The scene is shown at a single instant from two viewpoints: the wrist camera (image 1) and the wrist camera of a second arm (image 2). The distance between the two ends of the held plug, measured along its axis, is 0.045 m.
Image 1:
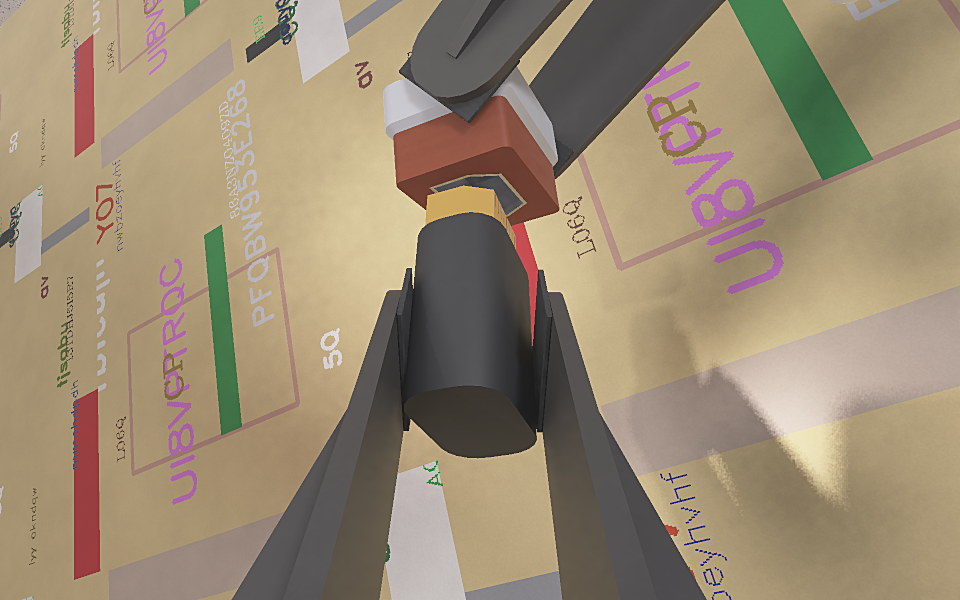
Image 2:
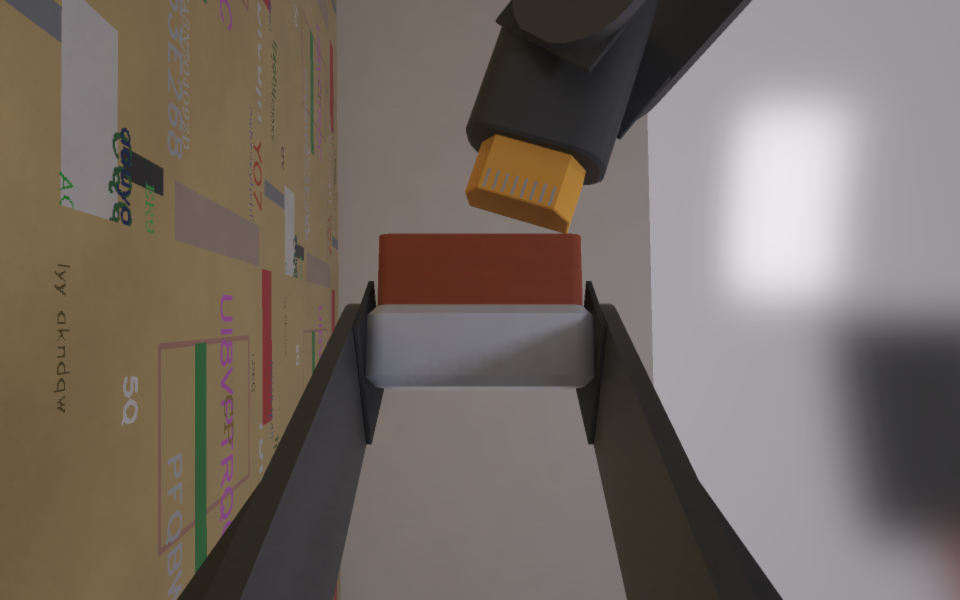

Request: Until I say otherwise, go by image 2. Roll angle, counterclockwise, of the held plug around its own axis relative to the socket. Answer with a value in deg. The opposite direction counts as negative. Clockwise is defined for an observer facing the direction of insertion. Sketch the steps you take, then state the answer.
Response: Across its tip, its midline runs from [465, 195] to [568, 225]
Matched to the socket, that would run from [464, 193] to [568, 226]
So it's rolled about 5° clockwise
Final answer: -5
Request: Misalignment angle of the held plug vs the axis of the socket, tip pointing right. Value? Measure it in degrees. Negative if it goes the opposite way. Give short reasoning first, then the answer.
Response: Tip at [516, 210]
20 mm back along its center line: [549, 110]
If it were straight, that would be at [515, 107]
The difference has a component of 34.2 px right
At about 5.39 px/mm, that's 34.2 / 5.39 = 6.3 mm
Its tail end leans asin(6.3 / 20) = 18° that way, so its tip points left
Final answer: -18
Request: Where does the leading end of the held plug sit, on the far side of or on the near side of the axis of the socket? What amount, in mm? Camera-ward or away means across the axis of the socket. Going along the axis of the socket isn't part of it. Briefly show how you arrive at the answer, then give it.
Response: Image 2: tip at [516, 210], socket at [480, 253]
Image 1: tip at [475, 220], socket at [483, 198]
Let g be the gap along the axis, d the offset away from image 2's camera, and s the offset to the right in image 2
s ≈ 6.6 mm
In image 2 it looks 7.8 mm out along the axis: 0.97 g - 0.24 d + 0.01 s = 7.8
In image 1 it looks -2.1 mm across the axis (right is positive): -0.94 d - 0.33 s = -2.1
Solving: g = 8.0 mm, d = -0.1 mm
Final answer: Near side, 0.1 mm
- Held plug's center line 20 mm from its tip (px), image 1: [474, 299]
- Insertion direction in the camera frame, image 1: [-0.10, -0.94, 0.32]
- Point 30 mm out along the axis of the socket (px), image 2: [480, 97]
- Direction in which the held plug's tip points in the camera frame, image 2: [-0.32, 0.94, -0.13]
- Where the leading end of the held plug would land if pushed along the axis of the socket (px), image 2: [516, 252]
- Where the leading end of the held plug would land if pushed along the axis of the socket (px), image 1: [471, 185]
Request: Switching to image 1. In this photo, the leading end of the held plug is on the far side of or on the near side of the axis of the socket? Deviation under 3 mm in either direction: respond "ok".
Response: Near side
